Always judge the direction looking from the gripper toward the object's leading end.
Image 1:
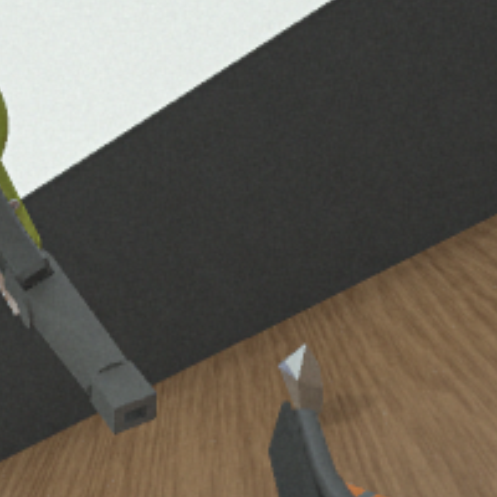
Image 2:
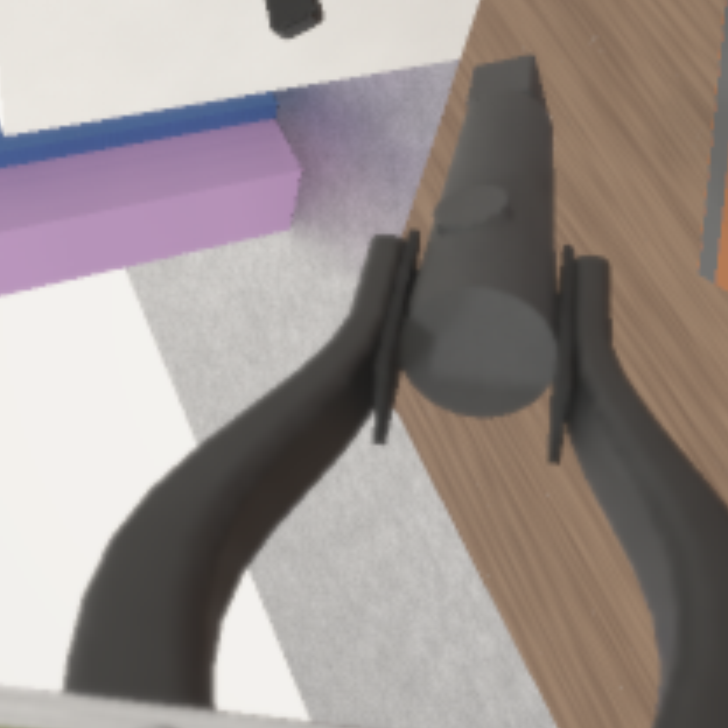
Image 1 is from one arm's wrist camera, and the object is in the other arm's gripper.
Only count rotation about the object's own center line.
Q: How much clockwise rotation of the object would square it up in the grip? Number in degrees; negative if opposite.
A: 18
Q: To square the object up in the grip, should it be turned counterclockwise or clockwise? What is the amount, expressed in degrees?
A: Clockwise, 18°
